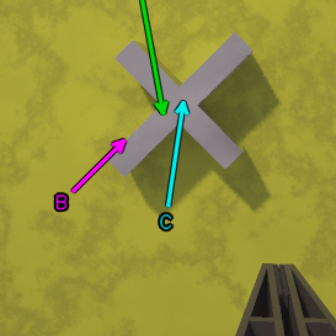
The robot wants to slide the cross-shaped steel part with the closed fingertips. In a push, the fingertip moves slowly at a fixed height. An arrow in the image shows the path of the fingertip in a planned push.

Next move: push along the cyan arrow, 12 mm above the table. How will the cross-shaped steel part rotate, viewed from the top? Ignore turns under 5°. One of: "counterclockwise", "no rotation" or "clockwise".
no rotation
